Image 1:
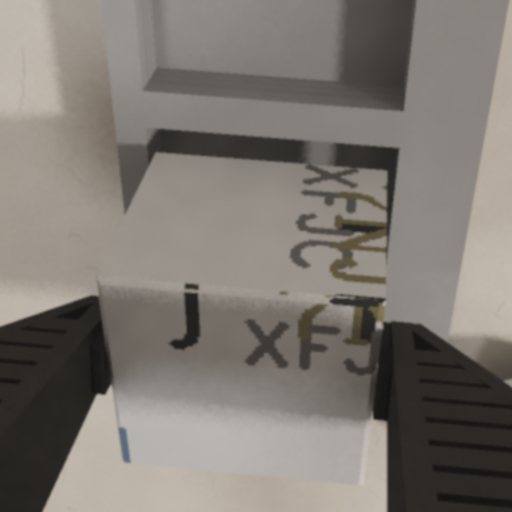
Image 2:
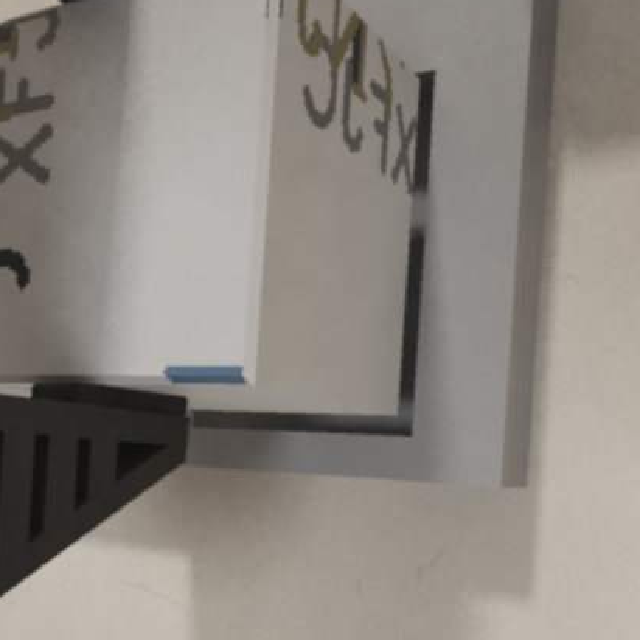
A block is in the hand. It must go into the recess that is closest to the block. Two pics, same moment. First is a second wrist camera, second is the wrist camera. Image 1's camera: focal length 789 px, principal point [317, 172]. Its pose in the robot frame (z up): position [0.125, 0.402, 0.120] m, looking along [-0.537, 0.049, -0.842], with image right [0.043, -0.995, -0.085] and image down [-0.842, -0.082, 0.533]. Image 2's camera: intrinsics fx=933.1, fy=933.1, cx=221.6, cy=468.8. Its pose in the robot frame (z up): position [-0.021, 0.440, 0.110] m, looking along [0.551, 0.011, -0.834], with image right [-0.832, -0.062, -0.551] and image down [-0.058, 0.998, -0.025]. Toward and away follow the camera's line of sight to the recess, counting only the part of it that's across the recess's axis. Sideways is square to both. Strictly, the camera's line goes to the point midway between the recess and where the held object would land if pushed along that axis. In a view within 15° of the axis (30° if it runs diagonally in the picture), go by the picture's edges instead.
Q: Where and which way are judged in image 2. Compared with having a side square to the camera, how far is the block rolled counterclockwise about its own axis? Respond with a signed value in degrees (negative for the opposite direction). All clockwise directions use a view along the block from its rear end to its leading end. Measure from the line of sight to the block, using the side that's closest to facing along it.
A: +23
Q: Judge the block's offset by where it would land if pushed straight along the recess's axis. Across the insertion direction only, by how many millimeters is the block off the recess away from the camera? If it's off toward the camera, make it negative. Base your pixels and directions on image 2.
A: -0.9 mm
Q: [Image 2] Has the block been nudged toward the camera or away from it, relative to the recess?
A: Toward it
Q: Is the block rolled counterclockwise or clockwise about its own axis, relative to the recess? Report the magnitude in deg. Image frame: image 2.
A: 0°
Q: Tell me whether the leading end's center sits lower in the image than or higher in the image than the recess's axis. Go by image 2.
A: Higher
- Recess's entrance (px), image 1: [270, 239]
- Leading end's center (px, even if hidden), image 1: [270, 249]
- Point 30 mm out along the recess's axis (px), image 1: [241, 365]
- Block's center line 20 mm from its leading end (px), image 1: [253, 330]
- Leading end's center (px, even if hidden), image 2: [267, 259]
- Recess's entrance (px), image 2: [266, 264]
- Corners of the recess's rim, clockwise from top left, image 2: [146, 123], [435, 69], [412, 436], [127, 424]
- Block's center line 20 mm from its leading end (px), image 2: [171, 218]
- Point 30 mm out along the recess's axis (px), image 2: [111, 201]
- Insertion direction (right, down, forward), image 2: [0.55, 0.02, 0.83]
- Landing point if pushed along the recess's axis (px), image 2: [273, 262]
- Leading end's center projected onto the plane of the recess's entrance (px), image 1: [271, 244]
